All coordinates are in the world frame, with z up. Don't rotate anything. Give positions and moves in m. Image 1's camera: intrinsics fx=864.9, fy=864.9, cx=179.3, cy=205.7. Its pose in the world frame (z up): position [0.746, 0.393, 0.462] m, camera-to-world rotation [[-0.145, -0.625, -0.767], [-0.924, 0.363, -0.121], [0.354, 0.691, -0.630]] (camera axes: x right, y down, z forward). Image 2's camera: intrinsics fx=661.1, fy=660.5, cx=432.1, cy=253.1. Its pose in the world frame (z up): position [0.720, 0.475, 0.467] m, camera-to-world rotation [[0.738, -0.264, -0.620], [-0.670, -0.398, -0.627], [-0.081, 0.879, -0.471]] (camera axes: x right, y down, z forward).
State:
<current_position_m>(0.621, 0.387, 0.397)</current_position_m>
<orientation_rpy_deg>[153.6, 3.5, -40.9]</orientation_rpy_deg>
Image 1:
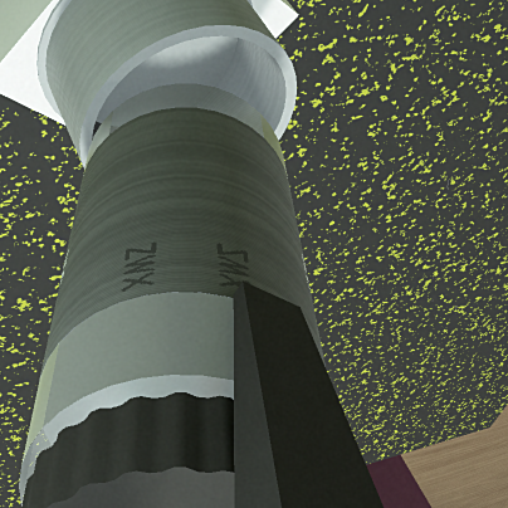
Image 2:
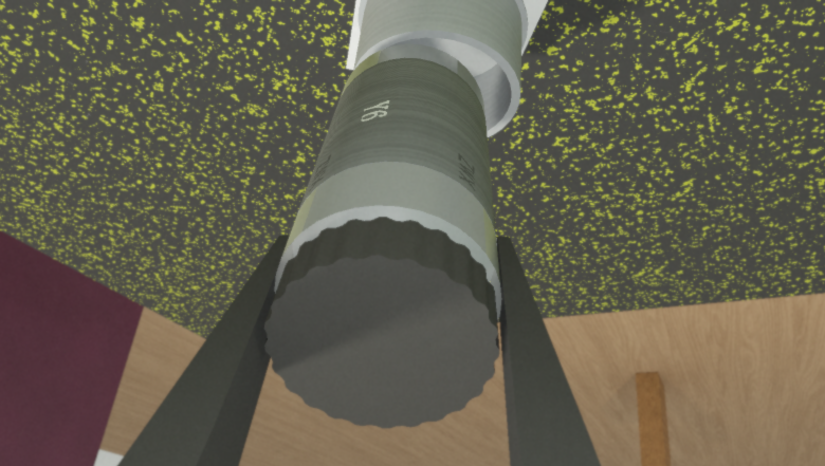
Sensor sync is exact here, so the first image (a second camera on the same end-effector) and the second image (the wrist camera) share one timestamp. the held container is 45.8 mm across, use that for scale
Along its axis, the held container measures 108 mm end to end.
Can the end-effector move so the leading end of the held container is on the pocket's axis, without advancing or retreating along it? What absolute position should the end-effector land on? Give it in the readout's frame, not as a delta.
(0.624, 0.381, 0.397)
